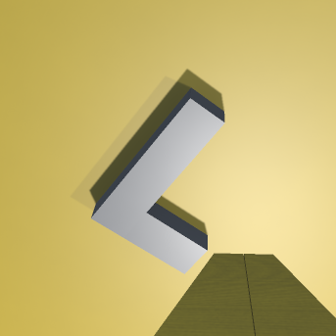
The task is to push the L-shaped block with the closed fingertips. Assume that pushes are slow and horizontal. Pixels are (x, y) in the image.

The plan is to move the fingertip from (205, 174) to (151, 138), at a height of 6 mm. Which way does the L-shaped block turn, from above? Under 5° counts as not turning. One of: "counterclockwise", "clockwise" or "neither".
counterclockwise
